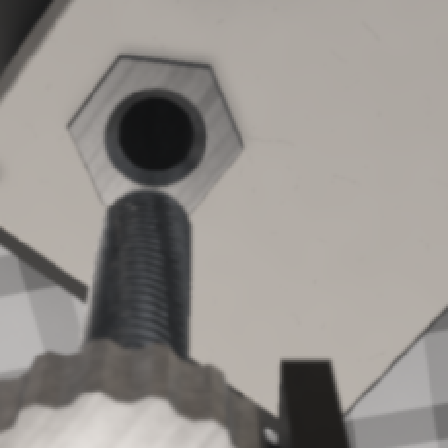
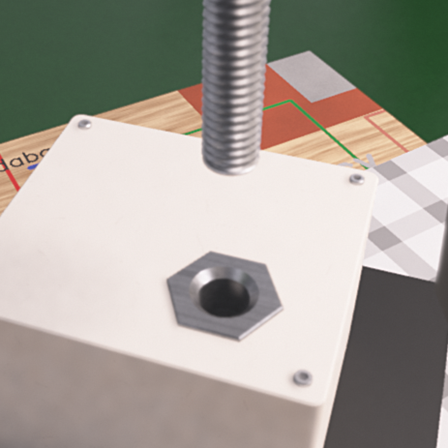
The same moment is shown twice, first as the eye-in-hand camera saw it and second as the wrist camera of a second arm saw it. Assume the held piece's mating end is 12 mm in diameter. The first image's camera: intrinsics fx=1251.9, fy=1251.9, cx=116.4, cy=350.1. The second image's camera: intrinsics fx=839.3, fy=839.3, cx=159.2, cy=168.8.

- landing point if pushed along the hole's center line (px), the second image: (224, 291)
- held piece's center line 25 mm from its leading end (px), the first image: (138, 308)
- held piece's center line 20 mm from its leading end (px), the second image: (233, 76)
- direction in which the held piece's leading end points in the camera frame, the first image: [0.06, -0.44, 0.89]
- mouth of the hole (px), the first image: (155, 138)
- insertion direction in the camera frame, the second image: [0.02, 0.78, 0.63]
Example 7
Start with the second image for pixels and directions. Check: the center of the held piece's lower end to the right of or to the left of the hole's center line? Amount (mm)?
0.0 mm
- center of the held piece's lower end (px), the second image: (230, 159)
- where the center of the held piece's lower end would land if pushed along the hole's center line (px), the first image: (155, 138)
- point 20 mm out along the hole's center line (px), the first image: (151, 180)
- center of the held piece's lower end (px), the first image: (146, 229)
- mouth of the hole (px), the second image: (224, 291)
